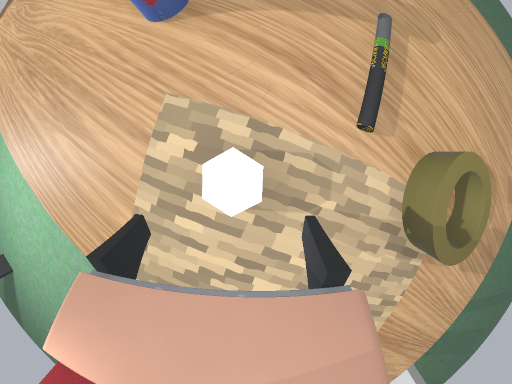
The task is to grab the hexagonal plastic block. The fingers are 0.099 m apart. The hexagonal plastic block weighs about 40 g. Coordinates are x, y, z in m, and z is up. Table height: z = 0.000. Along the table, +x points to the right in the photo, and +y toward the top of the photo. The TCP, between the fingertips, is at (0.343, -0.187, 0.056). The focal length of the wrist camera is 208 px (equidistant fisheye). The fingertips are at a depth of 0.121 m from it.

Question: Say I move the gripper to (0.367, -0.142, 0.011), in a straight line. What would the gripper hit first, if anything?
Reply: Nothing

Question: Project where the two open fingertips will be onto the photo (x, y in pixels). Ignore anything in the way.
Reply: (198, 154) and (322, 153)

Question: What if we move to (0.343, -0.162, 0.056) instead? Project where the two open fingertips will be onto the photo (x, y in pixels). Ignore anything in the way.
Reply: (143, 185) and (305, 183)

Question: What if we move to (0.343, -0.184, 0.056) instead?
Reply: (146, 219) and (303, 221)

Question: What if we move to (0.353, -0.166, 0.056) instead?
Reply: (157, 192) and (321, 191)

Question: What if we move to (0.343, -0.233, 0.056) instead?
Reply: (157, 284) and (297, 291)

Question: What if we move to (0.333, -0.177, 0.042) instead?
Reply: (143, 204) and (284, 204)

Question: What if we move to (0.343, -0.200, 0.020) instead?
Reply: (170, 227) and (293, 228)

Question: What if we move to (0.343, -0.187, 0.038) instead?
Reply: (158, 217) and (298, 218)
